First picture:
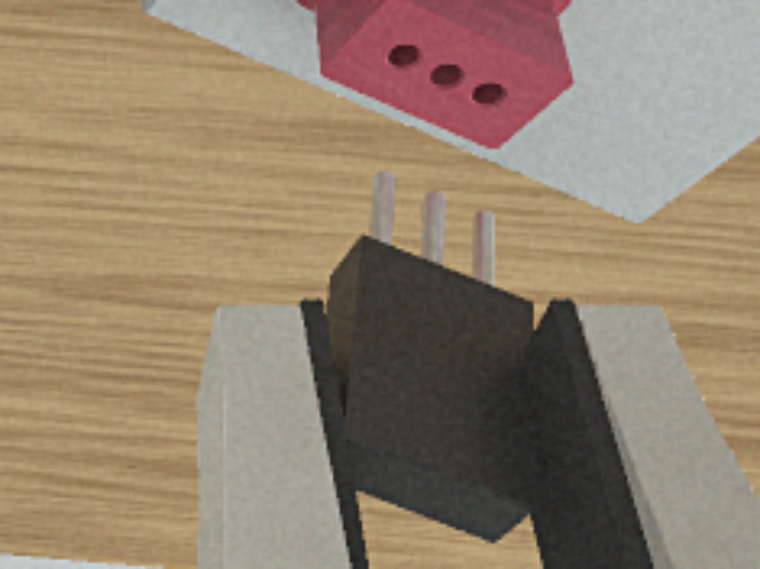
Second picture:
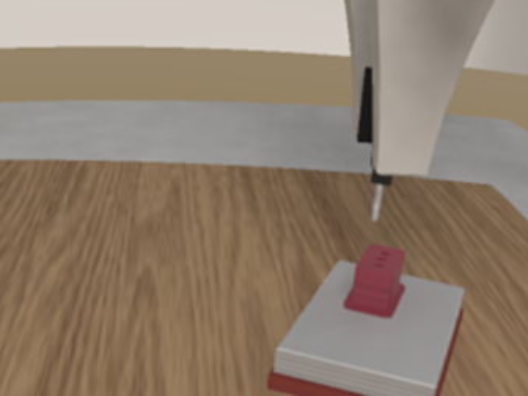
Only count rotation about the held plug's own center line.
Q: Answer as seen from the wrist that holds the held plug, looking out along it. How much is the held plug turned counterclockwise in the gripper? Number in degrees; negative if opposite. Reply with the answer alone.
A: -16.7
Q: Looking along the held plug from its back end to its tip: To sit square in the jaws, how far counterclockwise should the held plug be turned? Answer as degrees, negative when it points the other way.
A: 16.7
